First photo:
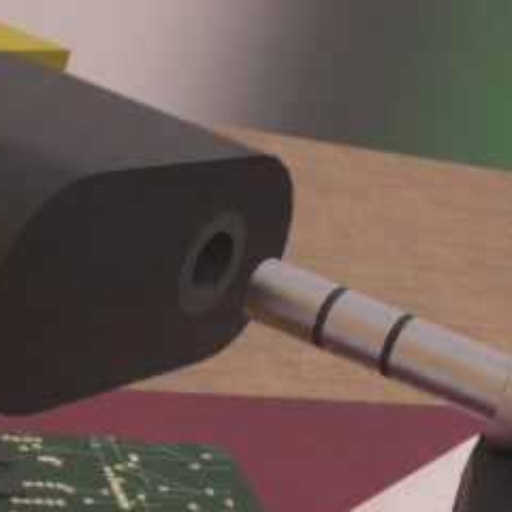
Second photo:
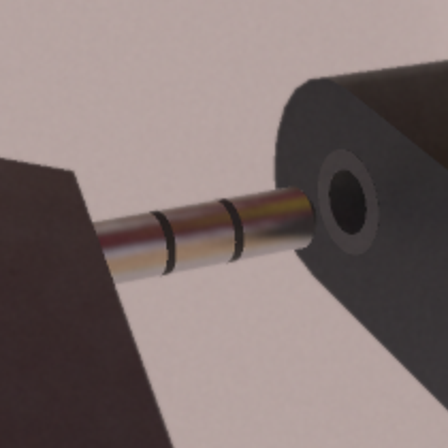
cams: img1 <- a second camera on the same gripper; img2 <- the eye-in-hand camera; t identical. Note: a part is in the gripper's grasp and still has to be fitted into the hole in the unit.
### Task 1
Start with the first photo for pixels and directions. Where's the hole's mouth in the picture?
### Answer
[212, 263]
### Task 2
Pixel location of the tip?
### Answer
[254, 285]
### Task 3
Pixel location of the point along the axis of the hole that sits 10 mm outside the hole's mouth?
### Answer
[294, 299]
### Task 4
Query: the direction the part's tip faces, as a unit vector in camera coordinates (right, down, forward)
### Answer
[-0.89, -0.30, 0.34]
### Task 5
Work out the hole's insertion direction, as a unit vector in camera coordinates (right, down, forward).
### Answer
[-0.89, -0.31, 0.34]
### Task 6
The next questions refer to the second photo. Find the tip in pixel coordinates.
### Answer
[305, 215]
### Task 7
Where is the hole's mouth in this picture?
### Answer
[347, 202]
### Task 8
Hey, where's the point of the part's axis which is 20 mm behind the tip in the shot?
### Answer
[129, 248]
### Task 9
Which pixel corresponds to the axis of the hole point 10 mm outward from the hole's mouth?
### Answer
[264, 216]
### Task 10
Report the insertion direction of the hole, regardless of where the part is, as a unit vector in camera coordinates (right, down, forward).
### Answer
[0.92, -0.13, 0.38]
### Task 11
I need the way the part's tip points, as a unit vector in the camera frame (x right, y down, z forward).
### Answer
[0.92, -0.14, 0.38]
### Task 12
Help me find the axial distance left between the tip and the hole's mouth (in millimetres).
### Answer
5.8 mm
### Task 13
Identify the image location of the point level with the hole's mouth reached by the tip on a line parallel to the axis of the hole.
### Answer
[353, 207]
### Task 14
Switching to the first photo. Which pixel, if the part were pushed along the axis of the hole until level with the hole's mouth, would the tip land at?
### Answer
[206, 264]
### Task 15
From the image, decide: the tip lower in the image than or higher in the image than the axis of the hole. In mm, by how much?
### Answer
Lower, 0.3 mm
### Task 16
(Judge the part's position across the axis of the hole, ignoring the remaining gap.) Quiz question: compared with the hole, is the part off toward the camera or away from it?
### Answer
Toward it
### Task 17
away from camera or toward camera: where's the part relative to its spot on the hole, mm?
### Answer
toward camera, 1.0 mm
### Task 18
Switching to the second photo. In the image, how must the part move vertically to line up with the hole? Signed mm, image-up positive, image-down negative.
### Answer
+0.6 mm
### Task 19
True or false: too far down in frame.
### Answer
True
